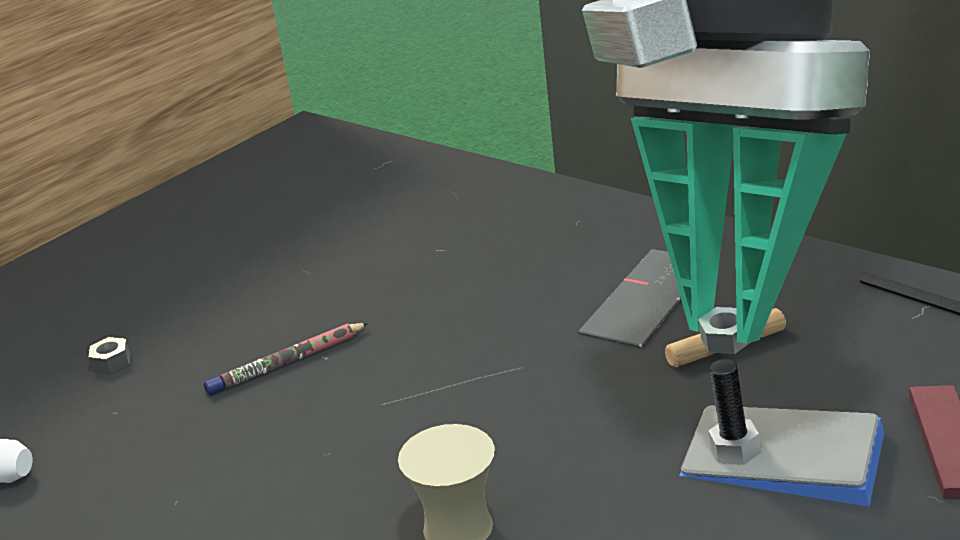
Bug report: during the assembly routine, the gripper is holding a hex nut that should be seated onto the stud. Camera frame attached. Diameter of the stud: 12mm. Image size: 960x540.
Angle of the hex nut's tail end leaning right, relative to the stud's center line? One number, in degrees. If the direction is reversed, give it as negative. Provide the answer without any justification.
1

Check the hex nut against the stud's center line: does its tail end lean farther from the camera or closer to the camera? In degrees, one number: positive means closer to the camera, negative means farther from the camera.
3

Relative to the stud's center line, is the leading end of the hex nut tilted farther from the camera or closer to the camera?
farther

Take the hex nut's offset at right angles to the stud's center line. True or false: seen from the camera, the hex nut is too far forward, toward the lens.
False
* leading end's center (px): (726, 340)
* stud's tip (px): (723, 366)
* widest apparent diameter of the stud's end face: 27 px
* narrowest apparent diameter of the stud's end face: 15 px
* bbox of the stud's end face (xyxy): [709, 358, 736, 374]
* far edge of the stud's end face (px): (721, 359)
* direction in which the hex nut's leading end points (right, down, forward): [0.20, 0.84, 0.50]
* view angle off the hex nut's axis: 55°
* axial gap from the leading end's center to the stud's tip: 10.2 mm
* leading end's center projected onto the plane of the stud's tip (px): (729, 360)
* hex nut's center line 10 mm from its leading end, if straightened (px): (723, 320)
